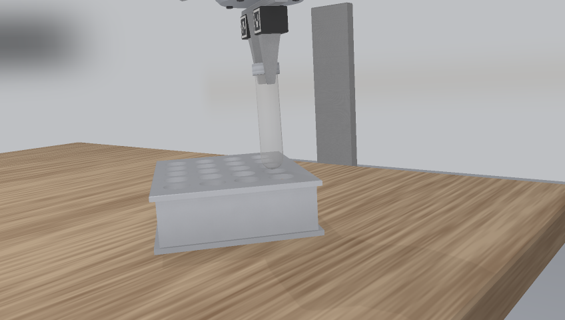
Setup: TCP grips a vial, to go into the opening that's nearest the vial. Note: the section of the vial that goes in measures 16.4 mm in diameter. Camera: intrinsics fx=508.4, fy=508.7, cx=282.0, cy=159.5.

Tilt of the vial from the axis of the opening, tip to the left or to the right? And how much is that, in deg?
1° right
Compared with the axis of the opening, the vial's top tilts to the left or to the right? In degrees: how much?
1° left
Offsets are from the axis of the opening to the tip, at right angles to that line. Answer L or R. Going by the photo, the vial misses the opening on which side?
L
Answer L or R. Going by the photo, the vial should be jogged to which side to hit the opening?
R
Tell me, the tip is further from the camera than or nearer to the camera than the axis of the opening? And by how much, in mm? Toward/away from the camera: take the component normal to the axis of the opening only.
Hard to tell from this view: somewhere between 9.0 mm nearer and 8.0 mm further. A closer look or another angle would help.
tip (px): [273, 168]
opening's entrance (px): [274, 170]
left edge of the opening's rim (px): [262, 171]
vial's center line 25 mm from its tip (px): [270, 134]
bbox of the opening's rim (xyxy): [262, 168, 287, 173]
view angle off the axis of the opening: 79°
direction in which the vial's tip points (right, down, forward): [0.07, 0.99, 0.11]
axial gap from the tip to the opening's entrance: 1.8 mm
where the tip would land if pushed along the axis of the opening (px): [273, 171]
